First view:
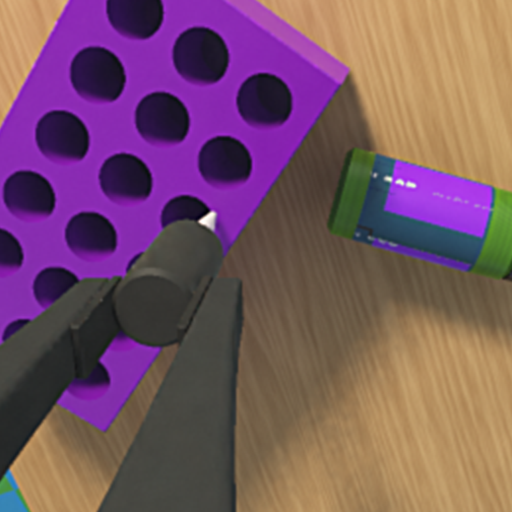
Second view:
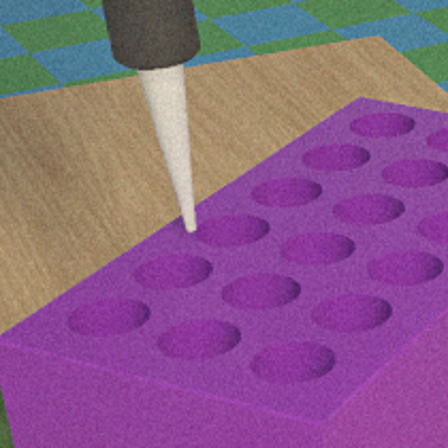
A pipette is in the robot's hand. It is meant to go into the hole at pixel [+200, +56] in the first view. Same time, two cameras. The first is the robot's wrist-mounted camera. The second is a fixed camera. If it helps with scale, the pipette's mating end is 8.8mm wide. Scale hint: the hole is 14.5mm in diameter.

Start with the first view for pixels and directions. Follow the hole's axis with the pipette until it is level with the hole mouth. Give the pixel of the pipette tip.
[214, 213]

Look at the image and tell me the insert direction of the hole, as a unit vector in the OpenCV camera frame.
[0.04, -0.34, 0.94]

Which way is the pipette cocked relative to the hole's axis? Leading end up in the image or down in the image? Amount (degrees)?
0°

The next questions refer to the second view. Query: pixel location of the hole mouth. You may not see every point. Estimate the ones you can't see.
[199, 339]

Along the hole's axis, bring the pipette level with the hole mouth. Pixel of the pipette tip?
[192, 238]

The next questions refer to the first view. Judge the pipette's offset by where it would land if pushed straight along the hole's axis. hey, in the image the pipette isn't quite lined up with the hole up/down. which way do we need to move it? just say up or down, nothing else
up

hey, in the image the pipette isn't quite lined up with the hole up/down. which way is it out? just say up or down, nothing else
down

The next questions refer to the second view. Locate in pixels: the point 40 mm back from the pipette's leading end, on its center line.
[152, 28]

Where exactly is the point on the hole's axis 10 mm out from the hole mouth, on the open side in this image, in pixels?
[191, 288]

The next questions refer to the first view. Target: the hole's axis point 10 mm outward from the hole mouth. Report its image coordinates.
[192, 59]

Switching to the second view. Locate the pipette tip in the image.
[191, 229]

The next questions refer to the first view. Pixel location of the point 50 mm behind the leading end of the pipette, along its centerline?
[176, 273]

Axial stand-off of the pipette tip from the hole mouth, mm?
1.9 mm

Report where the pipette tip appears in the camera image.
[213, 215]
